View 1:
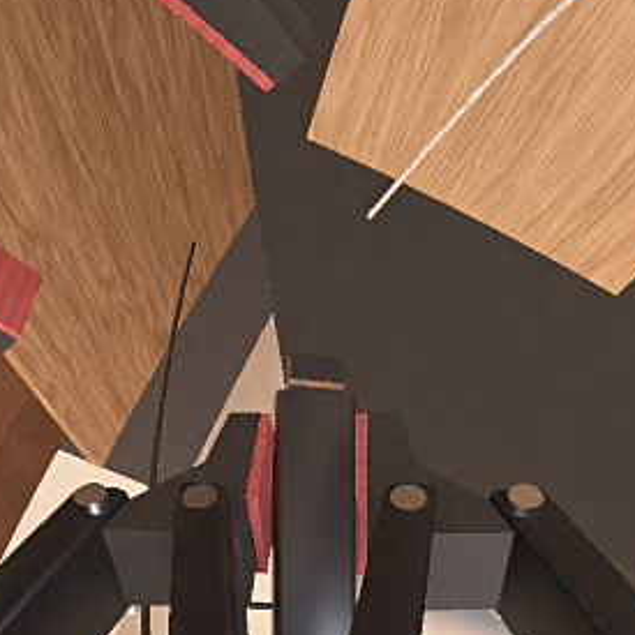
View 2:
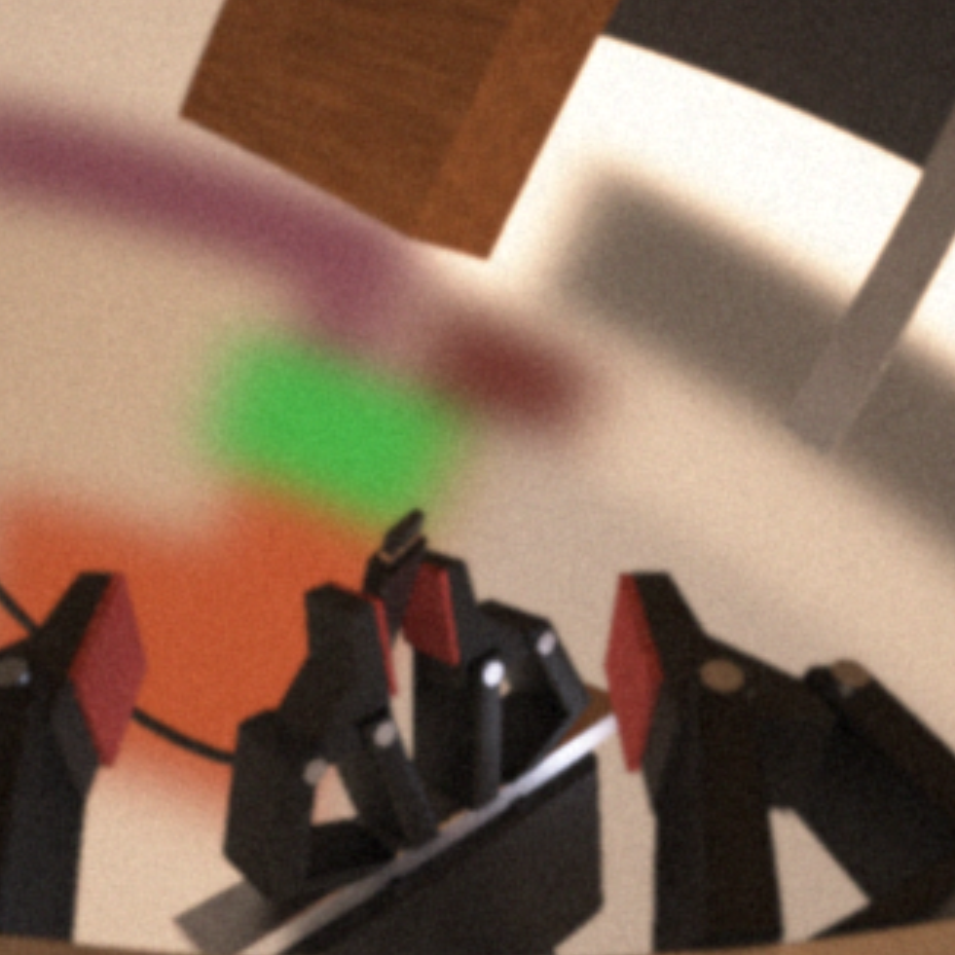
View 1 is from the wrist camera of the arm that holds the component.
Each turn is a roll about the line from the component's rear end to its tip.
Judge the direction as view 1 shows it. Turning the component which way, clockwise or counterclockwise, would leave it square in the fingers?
counterclockwise

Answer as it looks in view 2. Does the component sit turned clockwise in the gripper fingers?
no

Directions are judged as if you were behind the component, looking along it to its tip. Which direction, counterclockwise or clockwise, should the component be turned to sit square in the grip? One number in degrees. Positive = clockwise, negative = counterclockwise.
-17
